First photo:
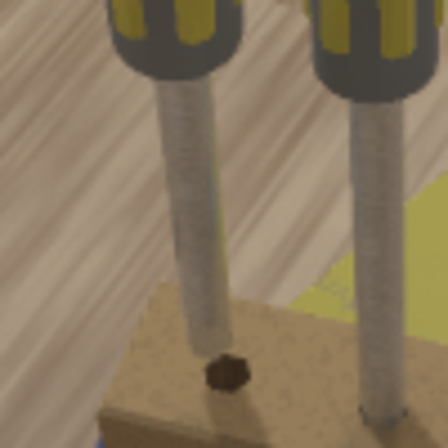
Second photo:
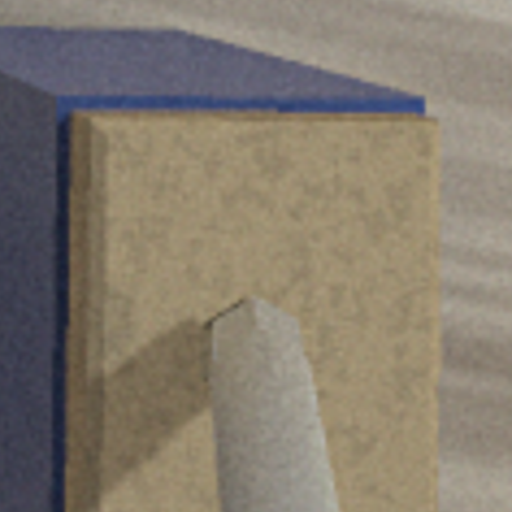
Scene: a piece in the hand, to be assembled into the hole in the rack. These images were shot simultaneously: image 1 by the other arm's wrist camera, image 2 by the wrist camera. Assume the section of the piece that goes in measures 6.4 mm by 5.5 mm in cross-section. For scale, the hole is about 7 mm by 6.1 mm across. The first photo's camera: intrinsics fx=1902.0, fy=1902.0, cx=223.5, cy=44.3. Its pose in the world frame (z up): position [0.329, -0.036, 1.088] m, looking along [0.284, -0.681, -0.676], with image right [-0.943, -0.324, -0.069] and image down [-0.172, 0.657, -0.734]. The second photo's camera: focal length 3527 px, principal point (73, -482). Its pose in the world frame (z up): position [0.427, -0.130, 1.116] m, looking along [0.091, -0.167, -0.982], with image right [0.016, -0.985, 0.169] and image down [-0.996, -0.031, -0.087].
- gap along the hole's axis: 7.6 mm
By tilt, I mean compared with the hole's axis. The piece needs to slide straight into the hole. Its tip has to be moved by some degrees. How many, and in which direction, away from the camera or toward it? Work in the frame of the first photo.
12 degrees, toward the camera.
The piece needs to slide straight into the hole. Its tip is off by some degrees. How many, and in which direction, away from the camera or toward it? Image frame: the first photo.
12 degrees, away from the camera.
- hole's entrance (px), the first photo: (227, 373)
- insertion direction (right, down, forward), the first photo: [0.07, 0.73, 0.68]
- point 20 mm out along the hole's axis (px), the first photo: (217, 276)
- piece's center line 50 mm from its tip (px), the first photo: (188, 136)
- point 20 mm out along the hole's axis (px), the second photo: (316, 398)
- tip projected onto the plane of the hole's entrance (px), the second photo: (229, 327)
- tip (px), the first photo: (209, 341)
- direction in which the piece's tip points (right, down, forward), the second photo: [0.02, 0.00, 1.00]
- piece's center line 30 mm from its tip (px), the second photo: (272, 469)
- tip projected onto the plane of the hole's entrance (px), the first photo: (214, 377)
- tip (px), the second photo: (255, 343)
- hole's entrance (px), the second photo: (245, 350)
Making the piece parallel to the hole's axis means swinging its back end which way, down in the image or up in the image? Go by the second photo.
up
